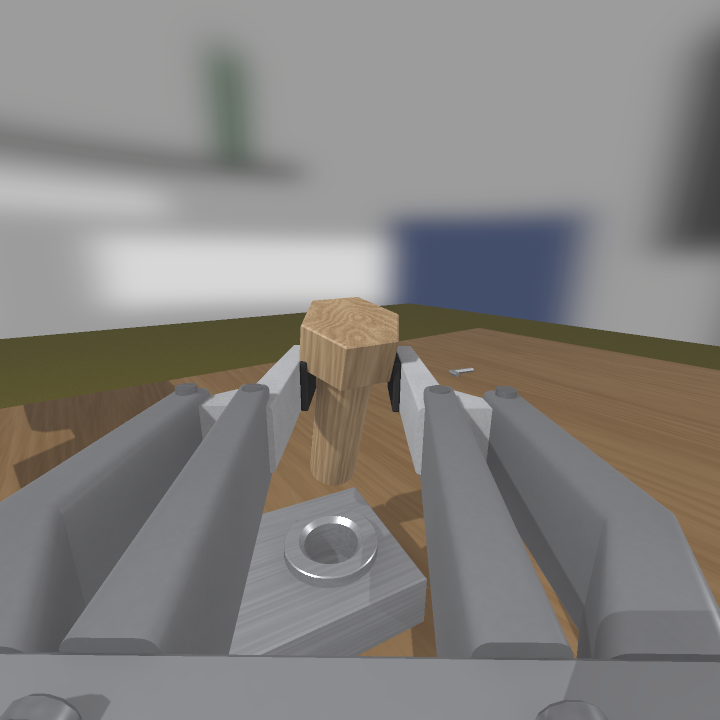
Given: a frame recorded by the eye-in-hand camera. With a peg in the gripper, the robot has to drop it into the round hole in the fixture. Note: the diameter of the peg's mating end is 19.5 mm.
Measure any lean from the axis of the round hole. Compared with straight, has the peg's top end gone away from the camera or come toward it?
Toward
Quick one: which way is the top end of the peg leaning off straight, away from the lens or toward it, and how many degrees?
Toward the lens, 20°
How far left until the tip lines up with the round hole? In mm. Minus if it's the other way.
1.1
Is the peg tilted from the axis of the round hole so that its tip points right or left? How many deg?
Left, 5 degrees
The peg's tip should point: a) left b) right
b
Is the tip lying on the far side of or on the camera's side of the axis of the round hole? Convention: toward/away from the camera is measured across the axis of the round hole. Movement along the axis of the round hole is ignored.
Far side
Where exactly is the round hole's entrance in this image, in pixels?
x=331, y=538
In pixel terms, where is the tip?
x=332, y=466
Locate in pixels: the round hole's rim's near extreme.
x=331, y=559
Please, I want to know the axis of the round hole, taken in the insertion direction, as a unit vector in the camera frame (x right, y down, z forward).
[-0.01, 0.96, 0.27]
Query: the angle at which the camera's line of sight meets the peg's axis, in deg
38 degrees
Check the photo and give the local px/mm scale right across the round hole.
2.6
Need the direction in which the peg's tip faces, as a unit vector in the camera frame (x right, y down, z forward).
[-0.13, 0.81, 0.57]
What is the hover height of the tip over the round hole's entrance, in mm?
18.8 mm
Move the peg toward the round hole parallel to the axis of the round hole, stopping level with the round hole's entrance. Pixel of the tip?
x=333, y=503
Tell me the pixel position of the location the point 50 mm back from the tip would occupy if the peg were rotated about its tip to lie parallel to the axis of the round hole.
x=331, y=355
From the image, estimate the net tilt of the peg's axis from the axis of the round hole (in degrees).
21 degrees
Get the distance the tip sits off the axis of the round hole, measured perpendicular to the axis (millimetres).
21.1 mm
